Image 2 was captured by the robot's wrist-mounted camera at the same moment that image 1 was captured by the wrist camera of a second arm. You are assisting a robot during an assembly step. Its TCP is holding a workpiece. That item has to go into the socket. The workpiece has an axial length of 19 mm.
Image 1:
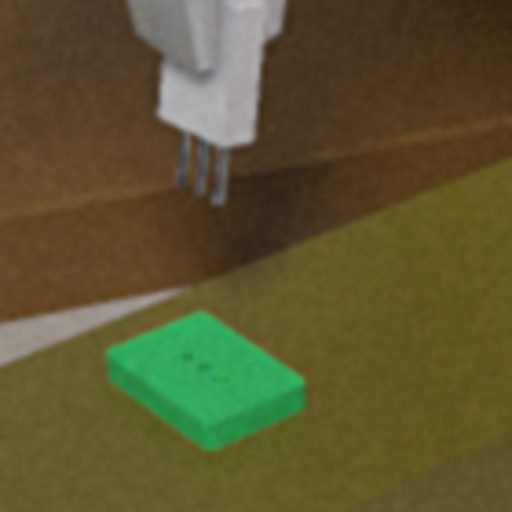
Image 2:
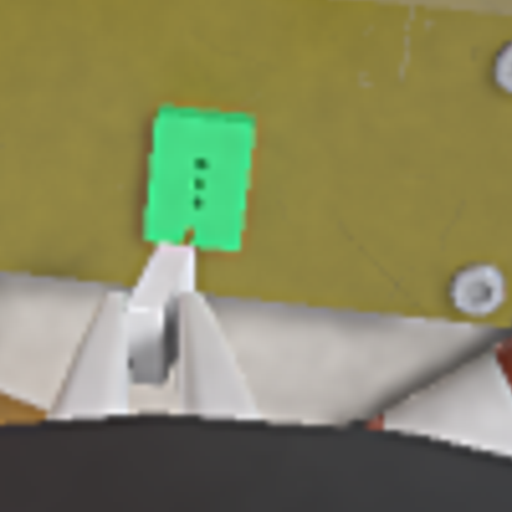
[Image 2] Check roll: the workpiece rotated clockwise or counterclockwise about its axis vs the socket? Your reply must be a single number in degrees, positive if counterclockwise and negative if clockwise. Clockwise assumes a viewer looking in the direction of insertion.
5
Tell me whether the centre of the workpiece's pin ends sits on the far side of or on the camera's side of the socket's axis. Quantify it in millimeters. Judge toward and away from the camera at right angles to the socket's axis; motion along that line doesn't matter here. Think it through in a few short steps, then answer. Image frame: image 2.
Image 2: tip at [190, 253], socket at [198, 184]
Image 1: tip at [200, 193], socket at [204, 366]
Let g be the gap along the axis, d the offset away from image 2's camera, and s the offset to the right in image 2
s ≈ 0.0 mm
In image 2 it looks 7.4 mm out along the axis: 0.43 g + 0.9 d = 7.4
In image 1 it looks 15.5 mm out along the axis: 0.84 g + 0.44 d - 0.3 s = 15.5
Solving: g = 18.9 mm, d = -0.8 mm
Answer: camera's side, 0.8 mm
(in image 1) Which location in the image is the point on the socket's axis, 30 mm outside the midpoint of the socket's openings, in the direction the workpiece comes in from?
[189, 79]
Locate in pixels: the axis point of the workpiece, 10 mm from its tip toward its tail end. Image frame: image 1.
[209, 89]
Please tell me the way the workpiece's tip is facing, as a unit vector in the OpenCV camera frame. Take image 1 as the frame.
[-0.13, 0.90, 0.41]
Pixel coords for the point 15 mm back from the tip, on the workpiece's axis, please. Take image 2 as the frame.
[155, 325]
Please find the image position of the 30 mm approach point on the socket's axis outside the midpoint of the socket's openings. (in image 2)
[184, 312]
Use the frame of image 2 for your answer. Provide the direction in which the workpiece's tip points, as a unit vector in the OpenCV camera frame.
[0.25, -0.44, 0.86]
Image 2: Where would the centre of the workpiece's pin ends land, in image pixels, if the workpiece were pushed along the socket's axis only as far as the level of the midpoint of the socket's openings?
[198, 179]
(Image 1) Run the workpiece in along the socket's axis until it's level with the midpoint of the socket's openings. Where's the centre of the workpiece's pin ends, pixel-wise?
[209, 369]
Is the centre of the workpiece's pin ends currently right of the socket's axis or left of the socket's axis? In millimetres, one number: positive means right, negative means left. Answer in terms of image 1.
0.4
